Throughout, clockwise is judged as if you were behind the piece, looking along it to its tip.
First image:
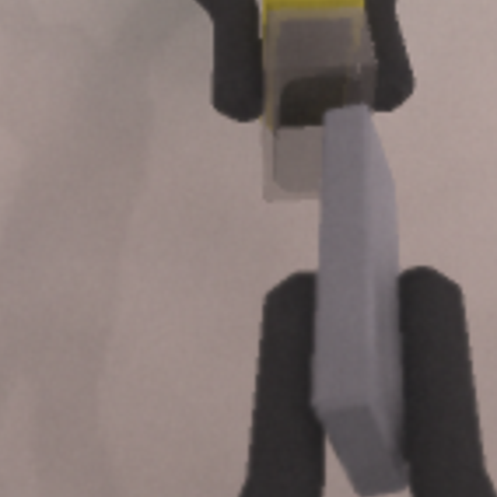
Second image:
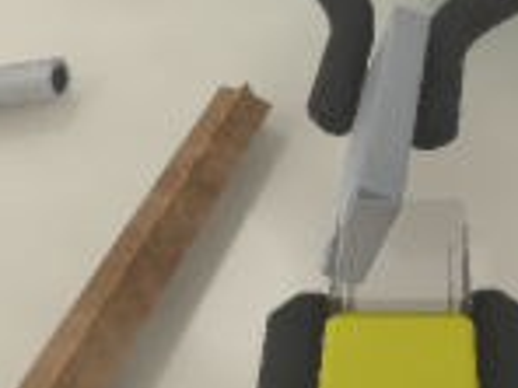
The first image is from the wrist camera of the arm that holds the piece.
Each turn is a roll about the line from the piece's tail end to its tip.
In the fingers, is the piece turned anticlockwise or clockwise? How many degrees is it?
13 deg anticlockwise
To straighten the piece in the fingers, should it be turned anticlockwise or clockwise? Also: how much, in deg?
13 deg clockwise
